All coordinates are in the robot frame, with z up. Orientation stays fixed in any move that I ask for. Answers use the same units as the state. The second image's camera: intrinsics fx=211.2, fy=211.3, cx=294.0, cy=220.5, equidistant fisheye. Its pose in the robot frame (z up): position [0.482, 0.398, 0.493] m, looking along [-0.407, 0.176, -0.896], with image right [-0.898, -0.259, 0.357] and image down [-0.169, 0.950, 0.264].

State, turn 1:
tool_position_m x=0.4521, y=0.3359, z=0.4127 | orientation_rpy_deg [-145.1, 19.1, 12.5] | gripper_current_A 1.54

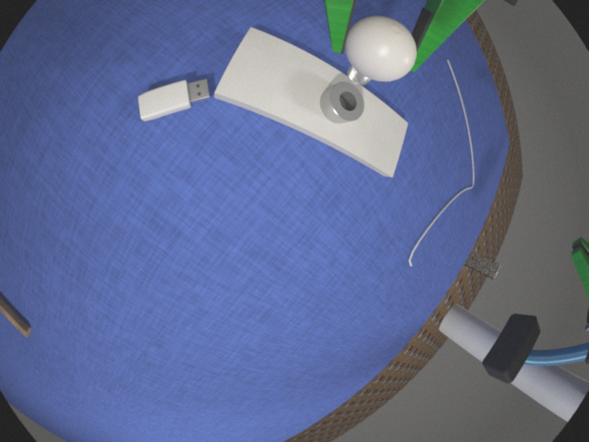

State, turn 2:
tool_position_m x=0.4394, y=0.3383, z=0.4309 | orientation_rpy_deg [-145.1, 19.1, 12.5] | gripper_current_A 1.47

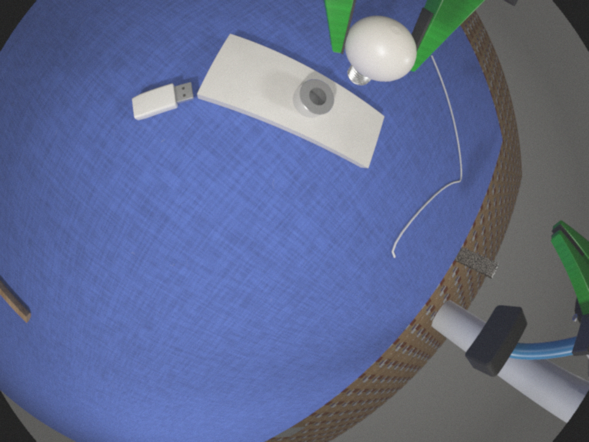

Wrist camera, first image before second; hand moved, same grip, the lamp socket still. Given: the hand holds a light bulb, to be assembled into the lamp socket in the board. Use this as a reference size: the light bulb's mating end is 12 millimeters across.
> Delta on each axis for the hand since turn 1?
x=-0.0127, y=0.0024, z=0.0182

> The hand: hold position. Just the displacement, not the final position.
x=0.0000, y=0.0000, z=0.0000

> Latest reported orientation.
[-145.1, 19.1, 12.5]
